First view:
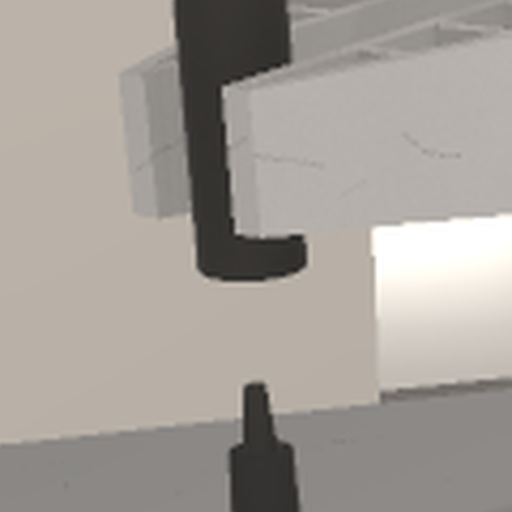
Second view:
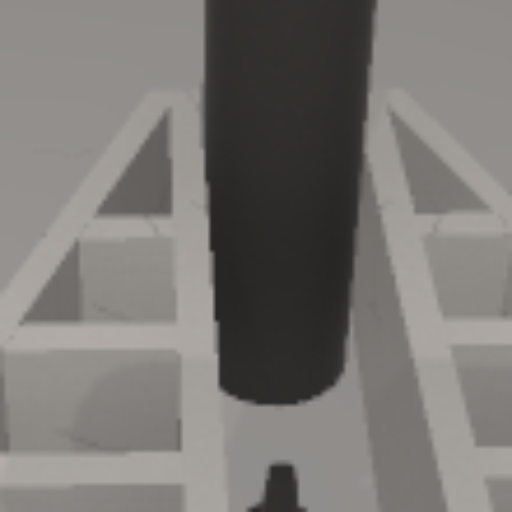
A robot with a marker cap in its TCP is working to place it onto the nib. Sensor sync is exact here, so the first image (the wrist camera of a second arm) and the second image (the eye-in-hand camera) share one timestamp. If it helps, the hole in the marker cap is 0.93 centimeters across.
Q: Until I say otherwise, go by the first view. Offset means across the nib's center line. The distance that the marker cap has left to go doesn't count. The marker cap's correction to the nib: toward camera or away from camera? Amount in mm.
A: Away from camera, 1 mm.

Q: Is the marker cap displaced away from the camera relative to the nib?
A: No

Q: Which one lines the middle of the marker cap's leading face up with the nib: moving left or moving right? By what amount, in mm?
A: left, 1 mm
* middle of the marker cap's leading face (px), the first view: (252, 268)
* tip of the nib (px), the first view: (255, 385)
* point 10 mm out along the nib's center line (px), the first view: (248, 303)
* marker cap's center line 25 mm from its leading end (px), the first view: (234, 50)
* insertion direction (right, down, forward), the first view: [0.03, 0.90, 0.43]
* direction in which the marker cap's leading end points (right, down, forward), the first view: [0.03, 0.90, 0.43]
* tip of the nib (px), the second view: (282, 472)
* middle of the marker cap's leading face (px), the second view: (272, 357)
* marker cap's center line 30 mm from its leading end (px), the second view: (286, 70)
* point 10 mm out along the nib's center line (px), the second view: (286, 394)
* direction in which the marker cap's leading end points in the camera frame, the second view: [-0.01, 0.80, 0.60]
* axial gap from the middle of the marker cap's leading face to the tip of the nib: 14 mm
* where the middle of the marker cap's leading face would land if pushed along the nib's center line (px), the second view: (266, 471)
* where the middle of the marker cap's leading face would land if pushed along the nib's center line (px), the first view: (262, 387)
